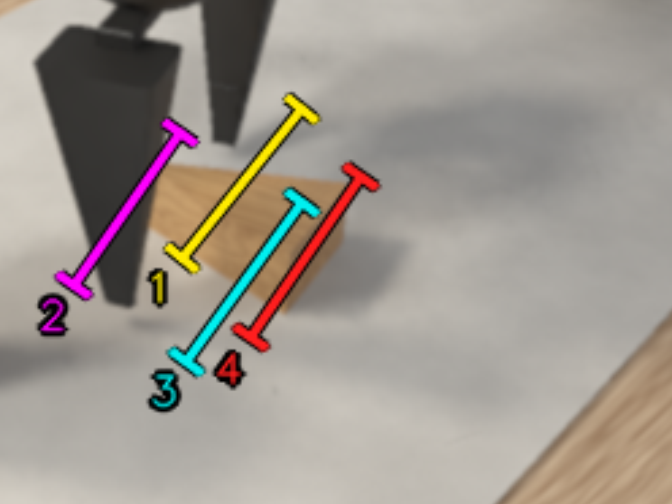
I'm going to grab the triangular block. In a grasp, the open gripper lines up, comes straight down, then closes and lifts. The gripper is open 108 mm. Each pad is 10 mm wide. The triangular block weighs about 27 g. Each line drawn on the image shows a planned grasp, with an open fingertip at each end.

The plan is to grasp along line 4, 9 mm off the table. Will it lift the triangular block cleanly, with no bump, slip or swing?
Yes.
